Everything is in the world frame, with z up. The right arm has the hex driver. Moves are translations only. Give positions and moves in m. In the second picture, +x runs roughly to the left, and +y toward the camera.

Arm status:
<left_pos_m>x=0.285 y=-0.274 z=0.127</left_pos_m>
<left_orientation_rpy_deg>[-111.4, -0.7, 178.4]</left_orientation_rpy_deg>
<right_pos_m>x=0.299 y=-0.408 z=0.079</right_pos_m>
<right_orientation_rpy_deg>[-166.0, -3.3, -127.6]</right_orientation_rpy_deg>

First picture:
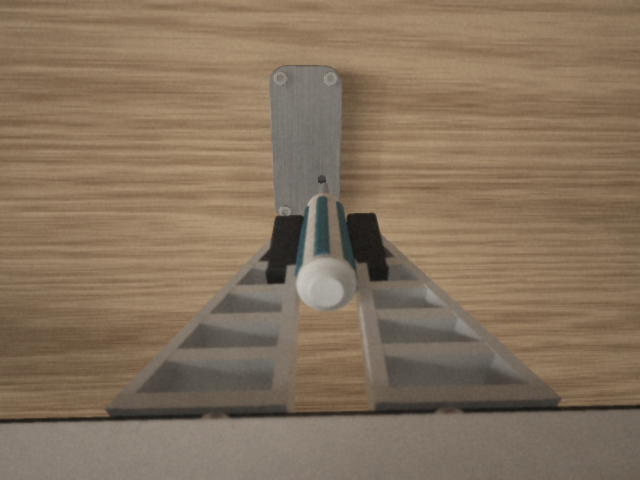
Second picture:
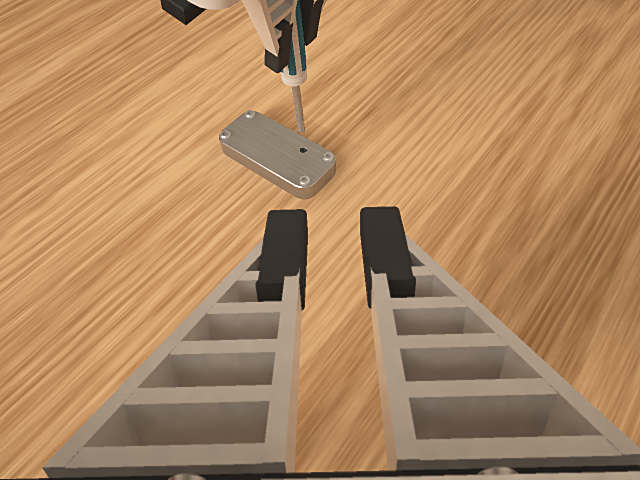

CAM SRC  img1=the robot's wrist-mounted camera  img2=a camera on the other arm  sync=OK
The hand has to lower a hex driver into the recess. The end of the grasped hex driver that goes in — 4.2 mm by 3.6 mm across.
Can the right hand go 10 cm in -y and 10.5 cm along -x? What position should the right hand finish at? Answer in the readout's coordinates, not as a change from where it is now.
x=0.194 y=-0.508 z=0.079
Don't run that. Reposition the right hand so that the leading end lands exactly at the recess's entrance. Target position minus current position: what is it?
x=0.000 y=0.000 z=-0.015
